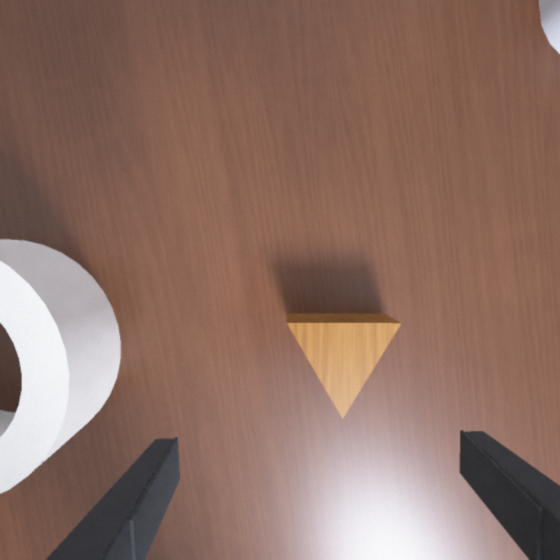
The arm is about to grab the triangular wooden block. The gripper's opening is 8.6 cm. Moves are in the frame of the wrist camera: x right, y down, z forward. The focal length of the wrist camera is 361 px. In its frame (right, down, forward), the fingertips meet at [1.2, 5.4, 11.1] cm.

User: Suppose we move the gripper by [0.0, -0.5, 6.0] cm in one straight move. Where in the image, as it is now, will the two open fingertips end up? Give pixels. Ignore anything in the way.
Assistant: [214, 385] and [396, 380]

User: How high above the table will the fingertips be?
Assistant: 2.6 cm

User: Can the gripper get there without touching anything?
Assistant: Yes
